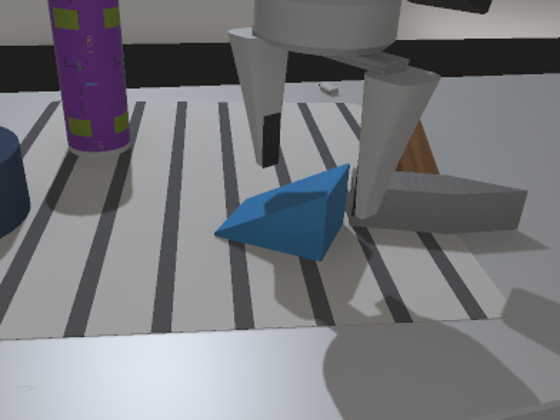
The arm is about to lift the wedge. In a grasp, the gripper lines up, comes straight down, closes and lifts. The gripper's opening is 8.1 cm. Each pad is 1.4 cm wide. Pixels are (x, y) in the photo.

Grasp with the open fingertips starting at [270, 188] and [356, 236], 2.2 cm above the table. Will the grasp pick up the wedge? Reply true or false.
false
